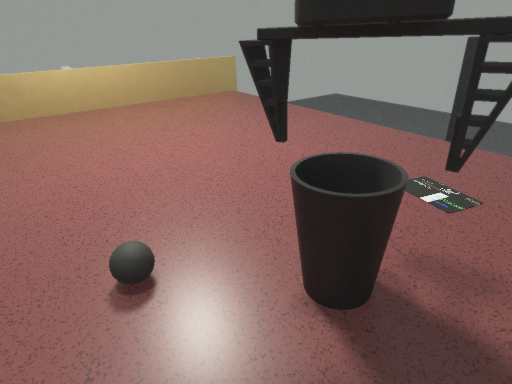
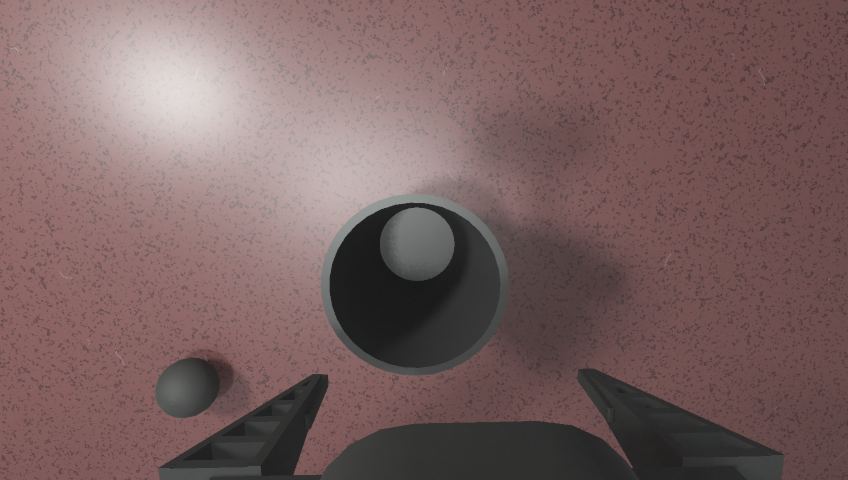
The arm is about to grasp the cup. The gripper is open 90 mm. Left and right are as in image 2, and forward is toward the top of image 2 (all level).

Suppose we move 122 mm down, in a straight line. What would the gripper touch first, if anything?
The cup

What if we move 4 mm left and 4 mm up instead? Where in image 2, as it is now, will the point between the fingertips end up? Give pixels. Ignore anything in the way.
(442, 383)

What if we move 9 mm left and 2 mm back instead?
(429, 381)

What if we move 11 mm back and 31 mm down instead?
(447, 366)

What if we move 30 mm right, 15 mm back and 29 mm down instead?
(515, 375)
